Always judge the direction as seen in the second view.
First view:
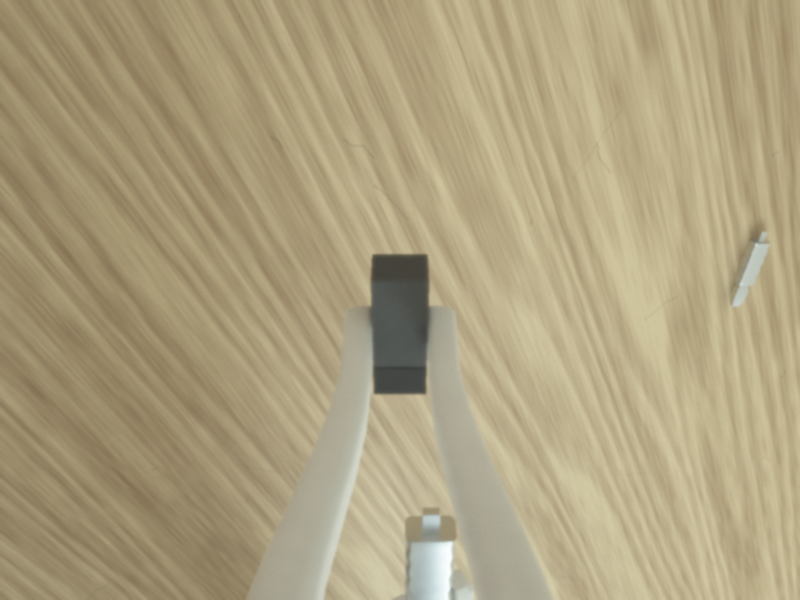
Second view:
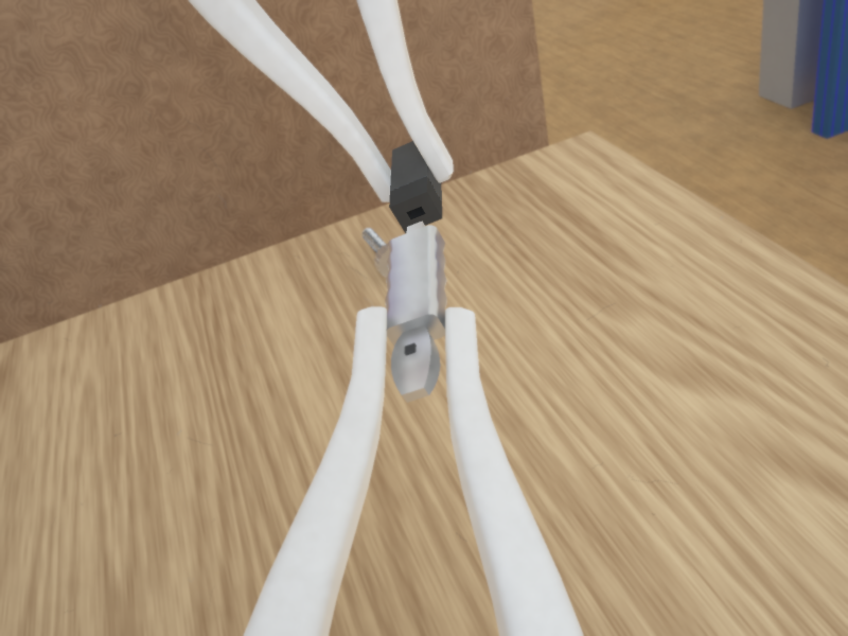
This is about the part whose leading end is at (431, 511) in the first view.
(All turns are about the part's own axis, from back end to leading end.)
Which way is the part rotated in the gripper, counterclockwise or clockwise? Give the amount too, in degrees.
26.0° counterclockwise
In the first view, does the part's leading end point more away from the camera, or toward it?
Toward
